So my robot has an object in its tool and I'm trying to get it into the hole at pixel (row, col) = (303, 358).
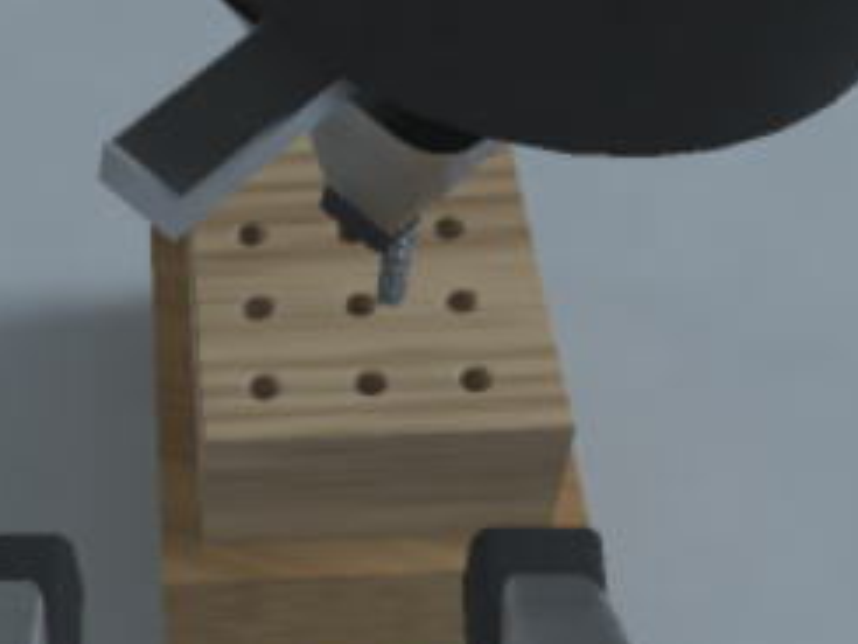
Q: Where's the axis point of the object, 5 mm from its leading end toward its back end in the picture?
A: x=394, y=269
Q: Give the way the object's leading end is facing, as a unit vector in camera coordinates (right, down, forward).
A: [-0.06, 0.69, 0.72]
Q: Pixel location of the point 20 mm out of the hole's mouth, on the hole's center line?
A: x=367, y=204
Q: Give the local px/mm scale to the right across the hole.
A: 7.0
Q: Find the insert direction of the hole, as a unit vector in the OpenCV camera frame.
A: [-0.02, 0.66, 0.75]
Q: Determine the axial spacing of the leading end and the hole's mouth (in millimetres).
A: 19.7 mm
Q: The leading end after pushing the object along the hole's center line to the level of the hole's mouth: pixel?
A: x=379, y=393
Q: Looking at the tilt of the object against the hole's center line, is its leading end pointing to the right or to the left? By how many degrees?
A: Left, 2°
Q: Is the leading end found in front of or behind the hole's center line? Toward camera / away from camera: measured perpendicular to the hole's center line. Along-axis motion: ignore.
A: In front
